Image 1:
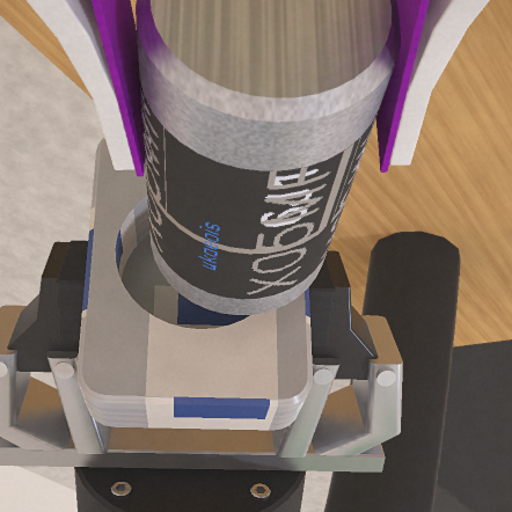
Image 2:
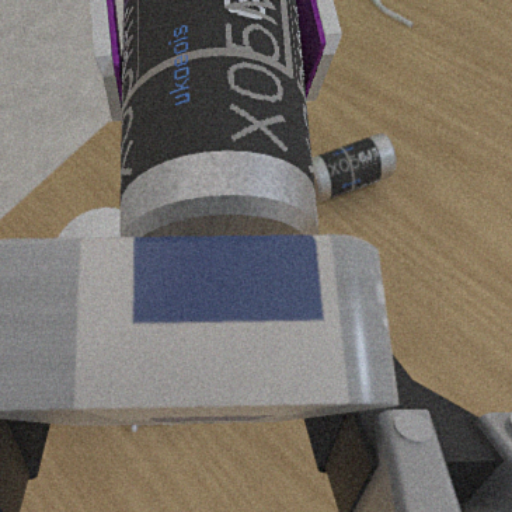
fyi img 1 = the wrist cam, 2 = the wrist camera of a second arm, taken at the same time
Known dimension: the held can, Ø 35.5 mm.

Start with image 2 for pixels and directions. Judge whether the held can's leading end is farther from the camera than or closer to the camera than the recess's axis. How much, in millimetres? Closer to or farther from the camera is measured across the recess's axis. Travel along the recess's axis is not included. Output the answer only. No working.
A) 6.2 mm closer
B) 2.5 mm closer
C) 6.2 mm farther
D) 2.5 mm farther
B
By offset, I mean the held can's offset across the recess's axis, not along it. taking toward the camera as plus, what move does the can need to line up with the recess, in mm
-2.5 mm
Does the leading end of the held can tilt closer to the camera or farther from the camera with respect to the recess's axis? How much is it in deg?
0°
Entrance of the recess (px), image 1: (200, 251)
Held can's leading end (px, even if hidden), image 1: (238, 240)
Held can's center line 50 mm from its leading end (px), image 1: (263, 63)
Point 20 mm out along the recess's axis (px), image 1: (203, 200)
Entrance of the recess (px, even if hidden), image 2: (178, 316)
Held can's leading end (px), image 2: (218, 256)
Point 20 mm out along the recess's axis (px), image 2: (176, 216)
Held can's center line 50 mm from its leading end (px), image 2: (209, 32)
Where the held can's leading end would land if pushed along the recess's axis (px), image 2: (220, 311)
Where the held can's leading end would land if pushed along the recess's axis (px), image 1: (234, 264)
